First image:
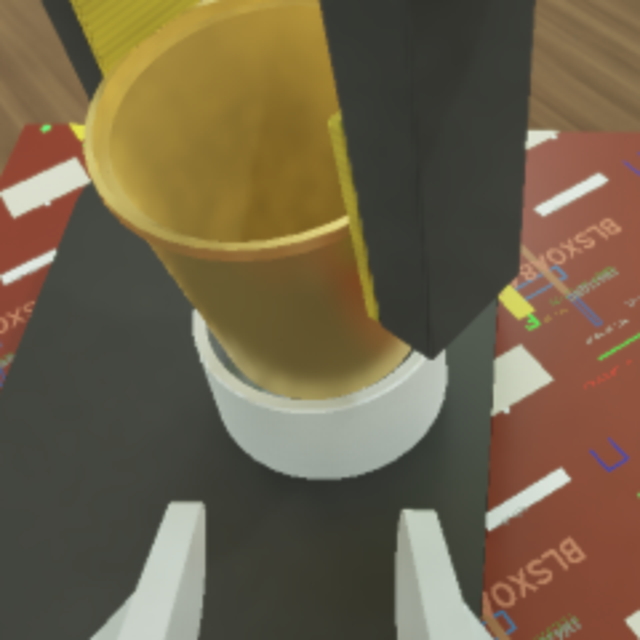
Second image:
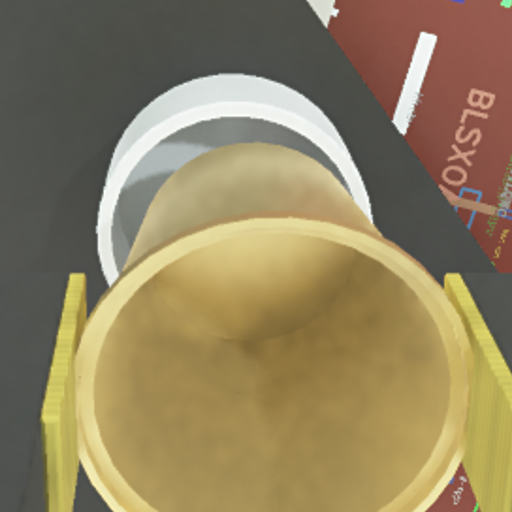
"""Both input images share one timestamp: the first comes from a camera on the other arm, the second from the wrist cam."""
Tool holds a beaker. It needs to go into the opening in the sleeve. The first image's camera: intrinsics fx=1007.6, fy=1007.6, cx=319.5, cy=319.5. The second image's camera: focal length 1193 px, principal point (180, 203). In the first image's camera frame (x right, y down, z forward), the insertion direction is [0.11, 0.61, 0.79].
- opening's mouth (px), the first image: (317, 304)
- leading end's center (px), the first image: (321, 311)
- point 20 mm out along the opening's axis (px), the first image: (300, 216)
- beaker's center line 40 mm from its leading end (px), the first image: (270, 125)
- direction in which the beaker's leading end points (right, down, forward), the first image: [0.16, 0.56, 0.82]
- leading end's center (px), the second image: (250, 246)
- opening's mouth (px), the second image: (234, 237)
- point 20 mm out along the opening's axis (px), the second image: (240, 287)
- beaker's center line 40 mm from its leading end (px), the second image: (270, 388)
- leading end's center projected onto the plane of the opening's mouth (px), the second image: (250, 243)
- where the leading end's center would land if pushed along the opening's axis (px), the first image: (322, 315)
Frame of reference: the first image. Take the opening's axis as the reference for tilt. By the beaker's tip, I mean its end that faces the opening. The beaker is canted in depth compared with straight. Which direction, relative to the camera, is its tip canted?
Away from the camera
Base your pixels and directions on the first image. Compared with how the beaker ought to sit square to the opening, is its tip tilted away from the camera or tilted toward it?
Away from the camera
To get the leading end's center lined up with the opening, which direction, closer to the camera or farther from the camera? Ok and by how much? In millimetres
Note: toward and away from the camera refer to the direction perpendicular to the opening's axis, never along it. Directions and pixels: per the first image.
farther, 2.4 mm
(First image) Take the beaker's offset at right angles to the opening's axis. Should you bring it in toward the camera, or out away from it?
Out away from it
